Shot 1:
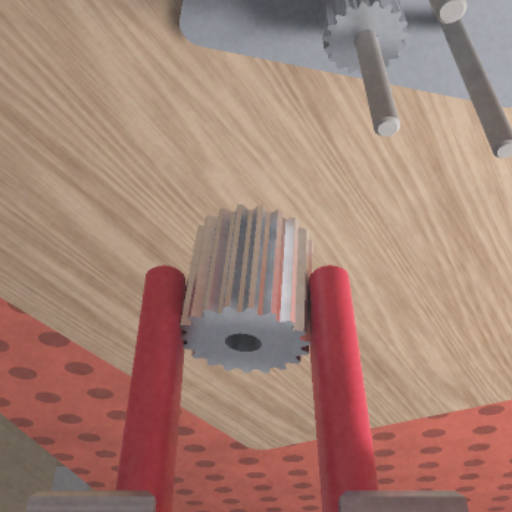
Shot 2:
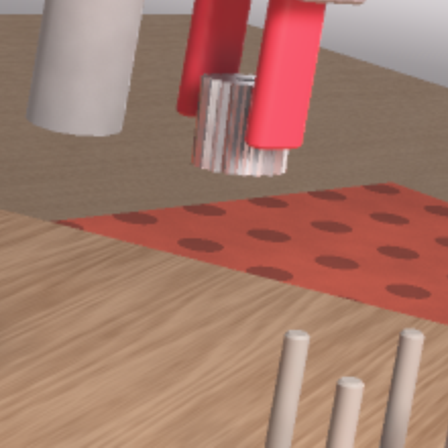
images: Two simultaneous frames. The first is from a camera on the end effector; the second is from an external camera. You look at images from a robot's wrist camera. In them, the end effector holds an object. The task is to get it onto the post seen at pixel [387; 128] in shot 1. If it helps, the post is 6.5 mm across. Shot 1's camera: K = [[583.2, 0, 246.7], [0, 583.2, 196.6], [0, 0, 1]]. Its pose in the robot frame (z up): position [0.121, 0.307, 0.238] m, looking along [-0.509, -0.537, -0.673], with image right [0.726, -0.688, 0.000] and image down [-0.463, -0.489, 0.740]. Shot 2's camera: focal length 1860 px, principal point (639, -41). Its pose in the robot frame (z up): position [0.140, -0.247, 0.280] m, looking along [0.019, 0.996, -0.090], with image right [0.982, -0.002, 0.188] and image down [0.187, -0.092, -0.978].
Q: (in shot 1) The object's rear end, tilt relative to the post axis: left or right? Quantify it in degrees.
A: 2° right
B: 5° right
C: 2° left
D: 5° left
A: D

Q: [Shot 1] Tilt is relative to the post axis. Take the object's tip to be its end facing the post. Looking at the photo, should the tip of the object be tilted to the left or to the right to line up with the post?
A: To the left.
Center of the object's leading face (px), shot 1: (253, 243)
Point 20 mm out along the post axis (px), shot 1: (402, 187)
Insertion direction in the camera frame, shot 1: [0.00, -0.74, 0.67]
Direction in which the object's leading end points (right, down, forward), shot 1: [0.09, -0.74, 0.67]
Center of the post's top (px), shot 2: (297, 332)
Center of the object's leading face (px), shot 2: (238, 167)
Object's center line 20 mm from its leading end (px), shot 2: (247, 92)
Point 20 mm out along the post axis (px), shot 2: (311, 256)
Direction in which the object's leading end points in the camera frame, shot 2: [-0.12, 0.99, 0.03]
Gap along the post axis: 33.9 mm
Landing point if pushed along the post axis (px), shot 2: (216, 291)
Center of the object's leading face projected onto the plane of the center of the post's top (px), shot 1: (252, 135)
